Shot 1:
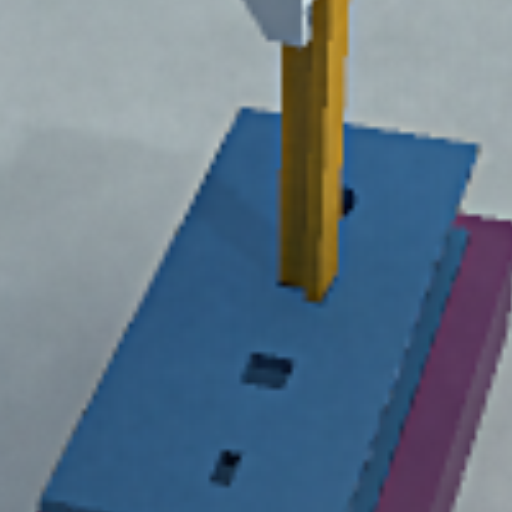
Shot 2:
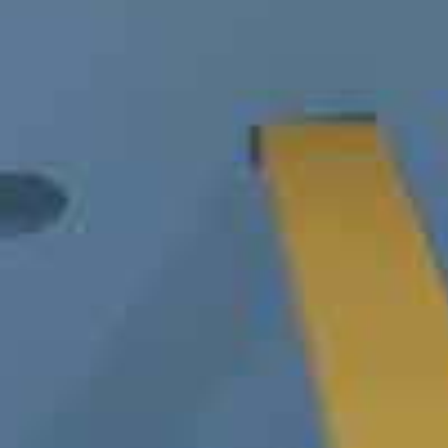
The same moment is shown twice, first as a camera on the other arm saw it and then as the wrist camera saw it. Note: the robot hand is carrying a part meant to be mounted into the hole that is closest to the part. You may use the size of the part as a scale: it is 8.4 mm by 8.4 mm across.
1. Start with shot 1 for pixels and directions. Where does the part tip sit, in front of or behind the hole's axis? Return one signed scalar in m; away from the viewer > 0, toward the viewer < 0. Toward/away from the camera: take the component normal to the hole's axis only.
0.0000

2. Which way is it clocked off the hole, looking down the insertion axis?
Clockwise
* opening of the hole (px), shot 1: (304, 283)
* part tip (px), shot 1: (304, 282)
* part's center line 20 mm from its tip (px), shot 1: (307, 187)
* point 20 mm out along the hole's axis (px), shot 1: (307, 187)
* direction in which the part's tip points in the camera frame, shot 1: [0.04, 0.68, 0.73]
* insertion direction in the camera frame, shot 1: [0.04, 0.68, 0.73]
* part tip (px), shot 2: (315, 175)
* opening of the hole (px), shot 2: (314, 174)
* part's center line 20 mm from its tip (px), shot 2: (356, 315)
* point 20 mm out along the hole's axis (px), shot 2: (353, 314)
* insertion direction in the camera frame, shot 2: [0.00, -0.38, 0.93]
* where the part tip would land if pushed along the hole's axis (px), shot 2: (315, 174)
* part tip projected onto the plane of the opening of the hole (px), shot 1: (304, 283)

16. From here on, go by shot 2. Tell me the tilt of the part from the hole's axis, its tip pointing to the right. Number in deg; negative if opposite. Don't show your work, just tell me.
0

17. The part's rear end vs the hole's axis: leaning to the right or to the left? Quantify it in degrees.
0°
